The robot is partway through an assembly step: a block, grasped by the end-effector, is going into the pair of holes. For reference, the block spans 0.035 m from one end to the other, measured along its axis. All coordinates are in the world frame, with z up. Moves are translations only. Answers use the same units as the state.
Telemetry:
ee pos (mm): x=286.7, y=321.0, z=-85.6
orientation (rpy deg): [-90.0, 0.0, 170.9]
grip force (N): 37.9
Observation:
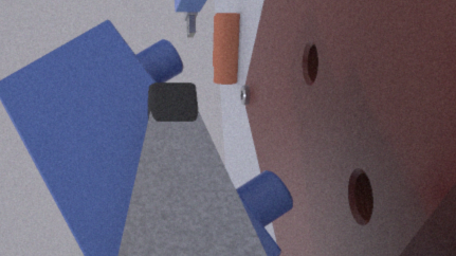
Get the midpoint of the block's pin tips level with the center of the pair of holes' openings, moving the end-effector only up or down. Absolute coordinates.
x=286.7, y=321.0, z=-107.6

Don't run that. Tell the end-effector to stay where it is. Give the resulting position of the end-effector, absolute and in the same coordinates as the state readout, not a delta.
x=286.7, y=321.0, z=-85.6
